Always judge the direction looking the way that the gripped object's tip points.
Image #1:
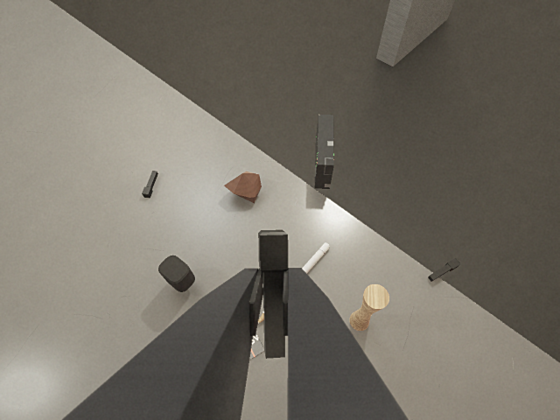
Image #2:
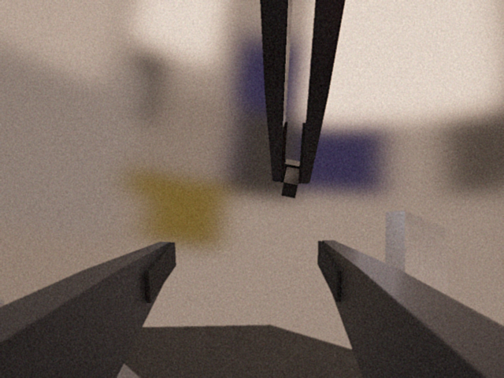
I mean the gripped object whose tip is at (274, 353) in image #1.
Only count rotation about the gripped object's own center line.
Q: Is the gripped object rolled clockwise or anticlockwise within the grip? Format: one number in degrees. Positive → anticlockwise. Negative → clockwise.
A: 7.7

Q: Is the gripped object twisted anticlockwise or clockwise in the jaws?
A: Anticlockwise
